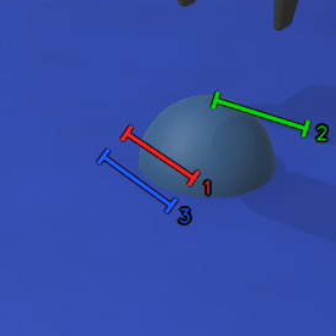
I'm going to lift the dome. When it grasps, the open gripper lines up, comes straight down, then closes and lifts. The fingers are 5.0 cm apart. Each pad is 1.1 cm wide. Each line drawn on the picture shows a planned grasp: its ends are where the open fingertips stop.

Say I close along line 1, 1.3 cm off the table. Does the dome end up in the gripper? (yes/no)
no
